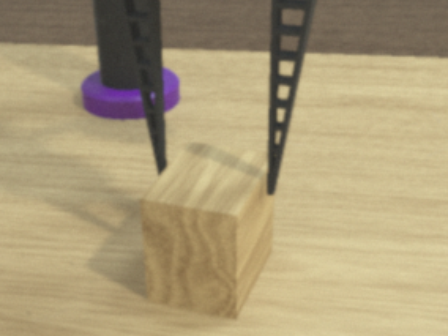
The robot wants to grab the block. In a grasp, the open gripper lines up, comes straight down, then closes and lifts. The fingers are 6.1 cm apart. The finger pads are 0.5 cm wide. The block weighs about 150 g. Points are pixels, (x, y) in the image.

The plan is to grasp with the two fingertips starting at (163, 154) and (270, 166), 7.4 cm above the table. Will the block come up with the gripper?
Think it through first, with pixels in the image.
Way in: clear.
Between the pads: nothing. They close 0.7 cm short of it.
Answer: No.
